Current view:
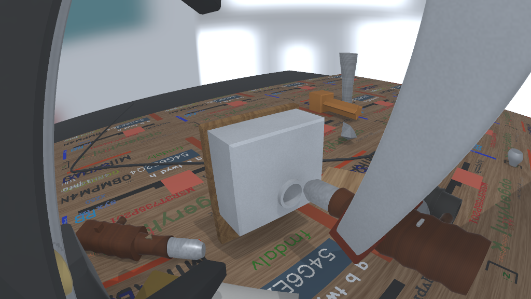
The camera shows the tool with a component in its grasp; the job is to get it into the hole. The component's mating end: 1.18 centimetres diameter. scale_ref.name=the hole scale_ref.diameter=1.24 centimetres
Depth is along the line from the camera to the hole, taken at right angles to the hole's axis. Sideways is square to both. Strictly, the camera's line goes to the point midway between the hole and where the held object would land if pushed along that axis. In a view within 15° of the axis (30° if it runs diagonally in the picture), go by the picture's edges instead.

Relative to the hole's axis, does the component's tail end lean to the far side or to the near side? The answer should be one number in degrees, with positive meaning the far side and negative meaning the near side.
-4
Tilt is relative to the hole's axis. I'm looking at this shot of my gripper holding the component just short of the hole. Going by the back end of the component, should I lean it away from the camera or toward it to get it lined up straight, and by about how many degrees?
Away from the camera, 4°
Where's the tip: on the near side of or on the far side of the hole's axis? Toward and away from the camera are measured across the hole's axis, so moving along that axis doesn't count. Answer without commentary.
far side
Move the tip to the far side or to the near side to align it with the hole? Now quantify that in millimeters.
1 mm to the near side
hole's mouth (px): [292, 194]
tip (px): [309, 187]
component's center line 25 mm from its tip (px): [347, 206]
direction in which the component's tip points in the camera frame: [-0.55, -0.22, 0.80]
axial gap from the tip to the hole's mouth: 5 mm
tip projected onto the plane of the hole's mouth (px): [302, 183]
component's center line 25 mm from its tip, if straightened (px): [347, 210]
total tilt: 6°
